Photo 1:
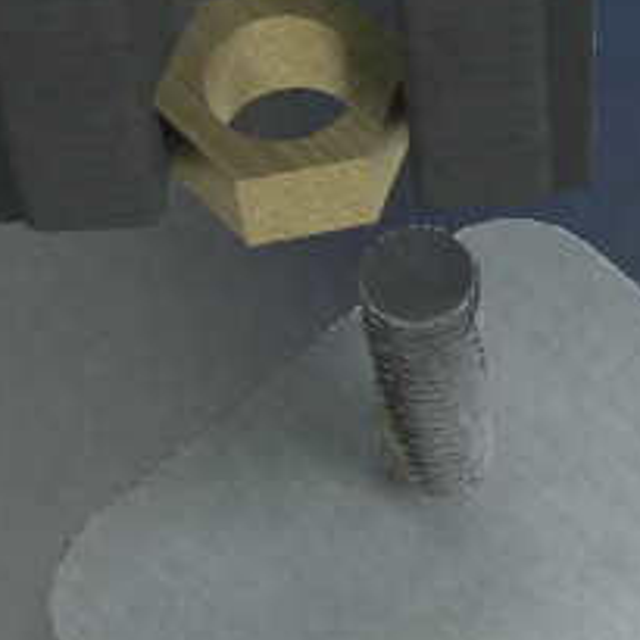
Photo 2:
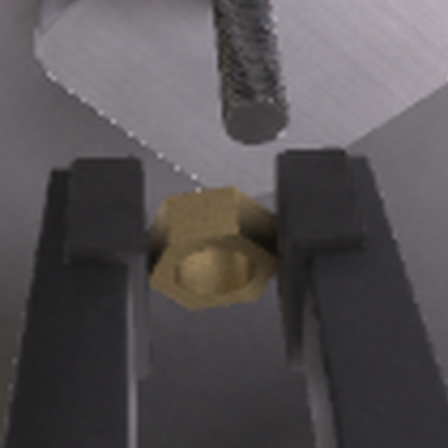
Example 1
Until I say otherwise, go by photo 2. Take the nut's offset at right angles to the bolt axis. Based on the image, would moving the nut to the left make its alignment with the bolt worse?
Yes

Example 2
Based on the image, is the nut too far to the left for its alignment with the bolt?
Yes

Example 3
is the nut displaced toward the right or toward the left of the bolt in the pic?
toward the left
